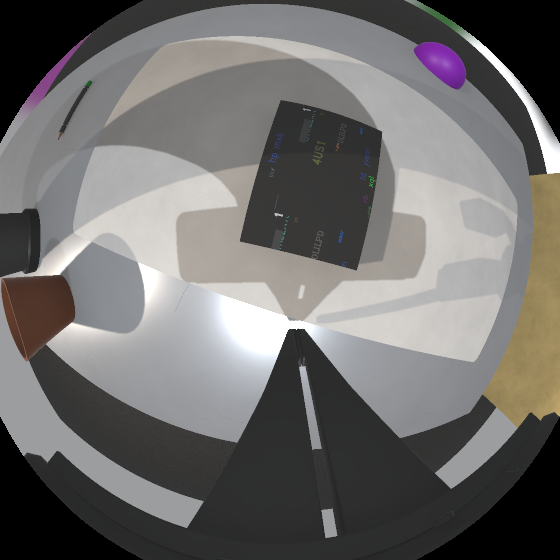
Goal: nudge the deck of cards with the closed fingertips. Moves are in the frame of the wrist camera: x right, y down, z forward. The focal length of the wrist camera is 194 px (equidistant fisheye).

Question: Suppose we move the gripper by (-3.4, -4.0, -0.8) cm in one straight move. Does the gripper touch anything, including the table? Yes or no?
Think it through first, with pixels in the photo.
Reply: Path of the gripper's tip: (296, 332) to (232, 260)
Height above the table: 1.2 cm to 1.2 cm
Nothing is in the way.
Answer: No

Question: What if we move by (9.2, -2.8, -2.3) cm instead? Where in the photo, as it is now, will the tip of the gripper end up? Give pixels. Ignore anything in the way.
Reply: (449, 283)
